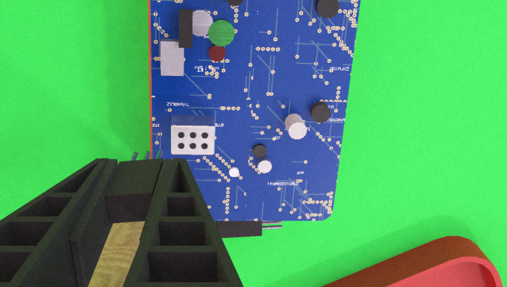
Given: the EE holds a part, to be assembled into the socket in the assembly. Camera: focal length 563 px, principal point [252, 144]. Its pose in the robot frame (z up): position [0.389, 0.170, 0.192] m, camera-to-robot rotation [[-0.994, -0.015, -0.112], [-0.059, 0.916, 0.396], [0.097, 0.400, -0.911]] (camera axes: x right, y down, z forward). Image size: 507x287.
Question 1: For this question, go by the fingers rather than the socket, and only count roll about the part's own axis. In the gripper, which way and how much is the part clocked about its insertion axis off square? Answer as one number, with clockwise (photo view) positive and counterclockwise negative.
-5°
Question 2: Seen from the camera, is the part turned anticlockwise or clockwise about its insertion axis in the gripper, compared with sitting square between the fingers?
Anticlockwise
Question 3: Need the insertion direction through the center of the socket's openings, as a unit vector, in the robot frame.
[0.00, 0.00, -1.00]
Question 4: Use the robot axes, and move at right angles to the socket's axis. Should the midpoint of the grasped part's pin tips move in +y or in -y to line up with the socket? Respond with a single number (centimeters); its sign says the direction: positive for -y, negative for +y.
0.0
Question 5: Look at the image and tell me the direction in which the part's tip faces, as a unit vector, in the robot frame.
[-0.09, -0.04, -0.99]
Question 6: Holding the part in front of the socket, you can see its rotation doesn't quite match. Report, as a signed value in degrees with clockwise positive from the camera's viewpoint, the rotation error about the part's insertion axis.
-8 degrees
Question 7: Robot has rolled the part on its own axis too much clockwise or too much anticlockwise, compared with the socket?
anticlockwise
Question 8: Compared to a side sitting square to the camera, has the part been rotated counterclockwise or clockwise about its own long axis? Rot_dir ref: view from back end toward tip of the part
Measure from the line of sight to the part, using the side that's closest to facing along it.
counterclockwise
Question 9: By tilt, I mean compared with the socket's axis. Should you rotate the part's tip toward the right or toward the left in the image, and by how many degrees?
Toward the left, 5°
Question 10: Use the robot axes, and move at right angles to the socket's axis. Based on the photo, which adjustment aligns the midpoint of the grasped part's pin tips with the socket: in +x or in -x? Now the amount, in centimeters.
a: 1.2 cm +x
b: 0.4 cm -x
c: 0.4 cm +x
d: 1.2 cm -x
d
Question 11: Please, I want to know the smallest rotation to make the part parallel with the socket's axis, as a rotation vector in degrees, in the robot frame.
[2, -5, 0]
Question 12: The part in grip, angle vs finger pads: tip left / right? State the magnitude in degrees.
0°
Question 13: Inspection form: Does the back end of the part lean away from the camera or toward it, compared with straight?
The back end leans 3° away from the camera.
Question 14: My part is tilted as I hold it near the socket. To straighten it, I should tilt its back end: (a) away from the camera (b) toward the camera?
b
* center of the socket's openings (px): [192, 141]
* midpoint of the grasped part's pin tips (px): [149, 158]
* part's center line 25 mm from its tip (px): [131, 206]
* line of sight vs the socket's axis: 23°
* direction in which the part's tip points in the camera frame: [0.00, -0.44, 0.90]
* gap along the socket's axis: 1.2 cm
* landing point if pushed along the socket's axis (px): [151, 141]
